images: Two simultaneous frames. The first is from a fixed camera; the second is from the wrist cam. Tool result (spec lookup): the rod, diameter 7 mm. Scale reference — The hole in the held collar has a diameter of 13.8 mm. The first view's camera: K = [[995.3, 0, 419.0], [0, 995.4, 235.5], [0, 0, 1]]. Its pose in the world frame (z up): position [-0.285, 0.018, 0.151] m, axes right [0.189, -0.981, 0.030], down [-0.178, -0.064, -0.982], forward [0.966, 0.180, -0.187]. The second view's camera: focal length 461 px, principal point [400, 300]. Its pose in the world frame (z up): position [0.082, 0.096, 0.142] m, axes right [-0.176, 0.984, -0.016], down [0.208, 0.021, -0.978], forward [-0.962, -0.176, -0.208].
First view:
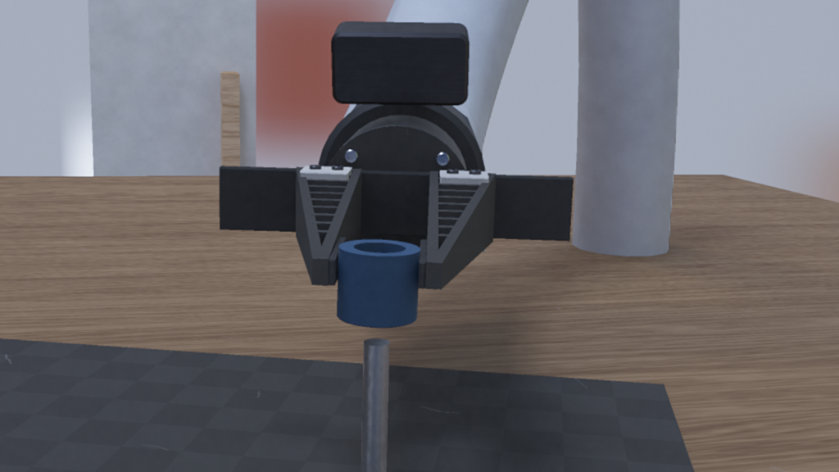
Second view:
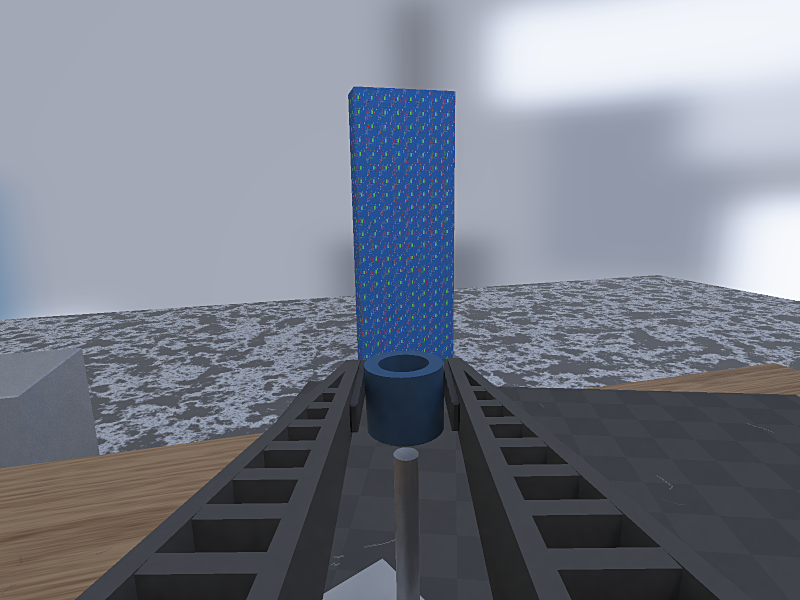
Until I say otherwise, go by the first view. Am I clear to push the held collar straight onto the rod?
Yes. It's lined up and straight, so slide it straight on.
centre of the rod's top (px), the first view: [376, 342]
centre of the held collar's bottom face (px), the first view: [376, 317]
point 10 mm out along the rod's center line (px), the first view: [377, 306]
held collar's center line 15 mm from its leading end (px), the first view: [379, 262]
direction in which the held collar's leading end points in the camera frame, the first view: [-0.05, 0.98, 0.19]
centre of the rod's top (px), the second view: [406, 453]
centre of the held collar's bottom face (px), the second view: [405, 427]
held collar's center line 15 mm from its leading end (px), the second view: [404, 376]
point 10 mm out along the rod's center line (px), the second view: [405, 420]
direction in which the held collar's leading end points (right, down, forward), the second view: [0.03, 0.98, 0.21]
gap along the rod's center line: 7.4 mm
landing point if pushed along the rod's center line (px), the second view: [406, 451]
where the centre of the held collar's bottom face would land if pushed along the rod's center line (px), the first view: [376, 343]
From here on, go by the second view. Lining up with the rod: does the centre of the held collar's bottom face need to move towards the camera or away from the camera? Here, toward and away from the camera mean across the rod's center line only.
towards
